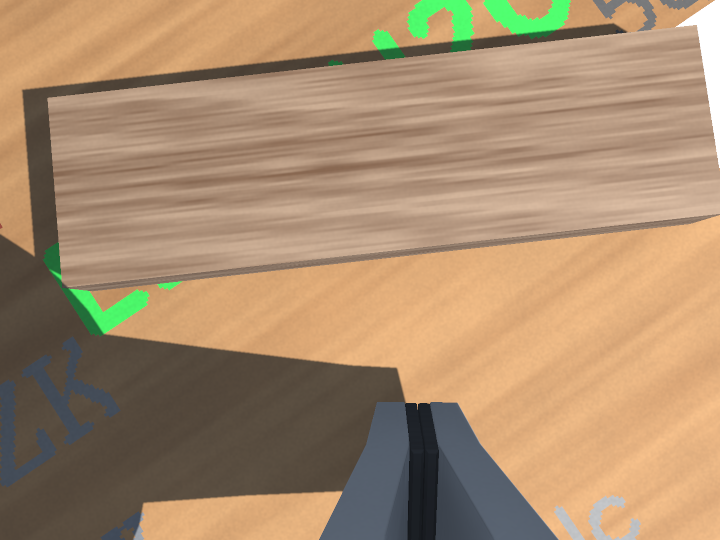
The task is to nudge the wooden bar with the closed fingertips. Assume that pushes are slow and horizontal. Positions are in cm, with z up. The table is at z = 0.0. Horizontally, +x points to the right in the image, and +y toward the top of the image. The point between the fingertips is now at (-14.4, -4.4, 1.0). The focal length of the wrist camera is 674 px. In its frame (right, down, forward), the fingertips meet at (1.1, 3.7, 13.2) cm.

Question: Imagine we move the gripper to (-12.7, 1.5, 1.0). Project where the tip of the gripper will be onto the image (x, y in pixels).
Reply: (501, 160)

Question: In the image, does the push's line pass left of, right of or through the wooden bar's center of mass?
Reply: Right of it

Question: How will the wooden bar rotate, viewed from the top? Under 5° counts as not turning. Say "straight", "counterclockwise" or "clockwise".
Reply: counterclockwise
